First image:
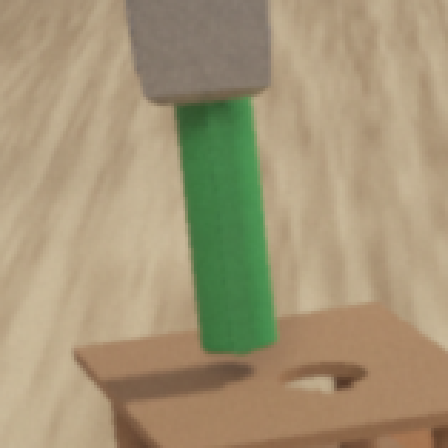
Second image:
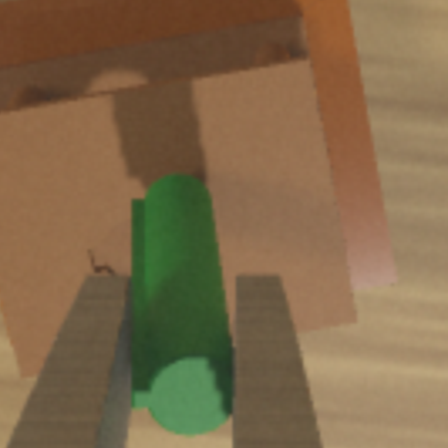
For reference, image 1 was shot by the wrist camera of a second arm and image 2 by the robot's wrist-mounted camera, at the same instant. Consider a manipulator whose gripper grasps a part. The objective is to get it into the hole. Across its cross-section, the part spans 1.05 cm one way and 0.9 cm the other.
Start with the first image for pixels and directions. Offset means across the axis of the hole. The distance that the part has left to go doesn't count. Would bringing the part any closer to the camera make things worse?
No

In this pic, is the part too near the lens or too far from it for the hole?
Too far

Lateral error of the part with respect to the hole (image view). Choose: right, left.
Left

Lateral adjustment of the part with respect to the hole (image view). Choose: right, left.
Right

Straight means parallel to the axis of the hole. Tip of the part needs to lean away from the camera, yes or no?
Yes
